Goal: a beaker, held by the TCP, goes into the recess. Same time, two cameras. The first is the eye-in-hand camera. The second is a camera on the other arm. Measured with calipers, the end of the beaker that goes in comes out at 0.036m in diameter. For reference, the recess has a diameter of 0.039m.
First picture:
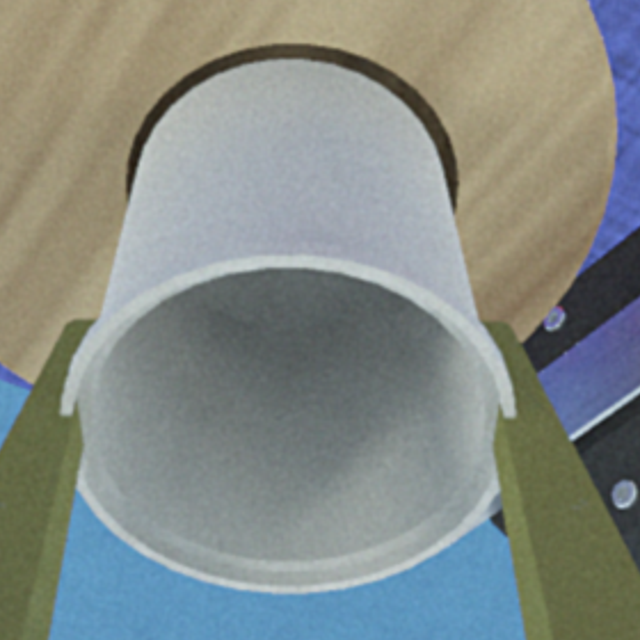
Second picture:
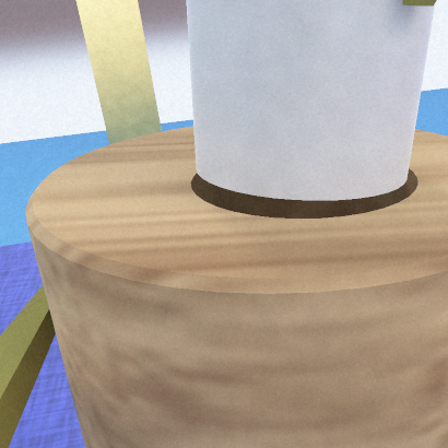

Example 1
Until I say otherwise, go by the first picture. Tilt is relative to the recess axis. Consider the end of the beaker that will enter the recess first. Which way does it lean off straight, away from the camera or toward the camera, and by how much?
Away from the camera, 4°
